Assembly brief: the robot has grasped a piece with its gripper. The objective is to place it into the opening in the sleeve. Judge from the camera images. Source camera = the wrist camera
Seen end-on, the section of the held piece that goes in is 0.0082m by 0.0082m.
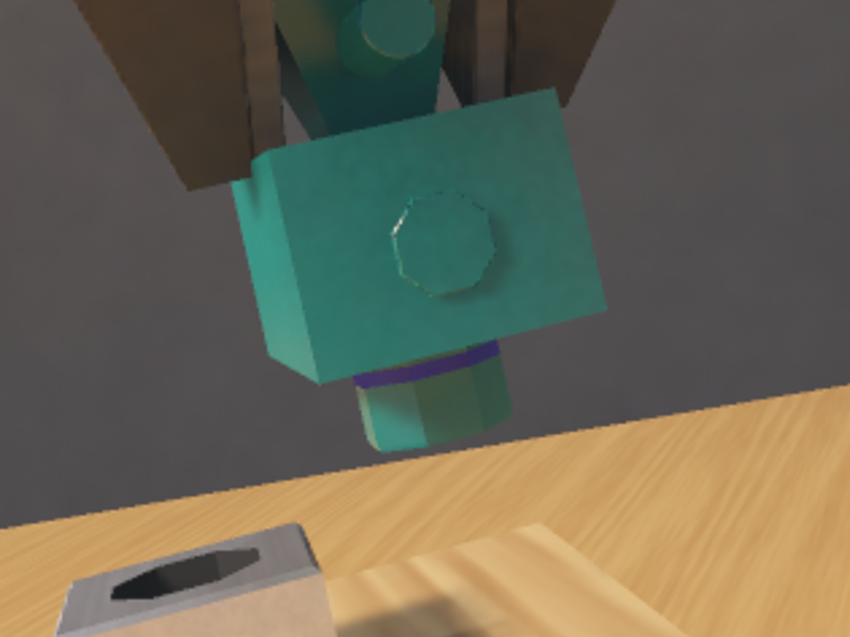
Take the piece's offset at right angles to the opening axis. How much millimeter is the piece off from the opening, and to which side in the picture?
16.0 mm to the right
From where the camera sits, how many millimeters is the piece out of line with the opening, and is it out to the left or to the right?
16.0 mm, to the right
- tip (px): (441,432)
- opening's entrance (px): (185,573)
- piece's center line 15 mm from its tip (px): (384,183)
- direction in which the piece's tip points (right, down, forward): [0.22, 0.97, -0.07]
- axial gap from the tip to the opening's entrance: 4.1 mm
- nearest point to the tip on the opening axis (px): (170,502)
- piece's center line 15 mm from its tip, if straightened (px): (384,183)
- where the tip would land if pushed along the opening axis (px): (456,501)
